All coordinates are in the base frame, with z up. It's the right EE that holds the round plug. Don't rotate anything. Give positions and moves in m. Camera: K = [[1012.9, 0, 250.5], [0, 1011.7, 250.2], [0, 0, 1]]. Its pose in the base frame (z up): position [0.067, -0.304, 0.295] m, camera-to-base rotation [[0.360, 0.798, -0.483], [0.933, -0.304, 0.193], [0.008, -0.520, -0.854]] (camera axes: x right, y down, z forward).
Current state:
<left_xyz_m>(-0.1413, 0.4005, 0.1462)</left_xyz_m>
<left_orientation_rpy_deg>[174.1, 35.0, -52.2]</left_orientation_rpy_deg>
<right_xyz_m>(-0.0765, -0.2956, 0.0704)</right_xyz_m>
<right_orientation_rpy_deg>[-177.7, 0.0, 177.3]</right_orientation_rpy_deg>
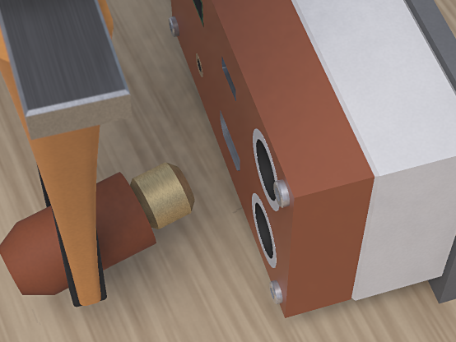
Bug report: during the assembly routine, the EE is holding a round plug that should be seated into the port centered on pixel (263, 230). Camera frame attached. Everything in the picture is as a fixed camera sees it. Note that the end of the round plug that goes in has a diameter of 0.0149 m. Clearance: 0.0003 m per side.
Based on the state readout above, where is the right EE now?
(-0.0765, -0.2956, 0.0704)
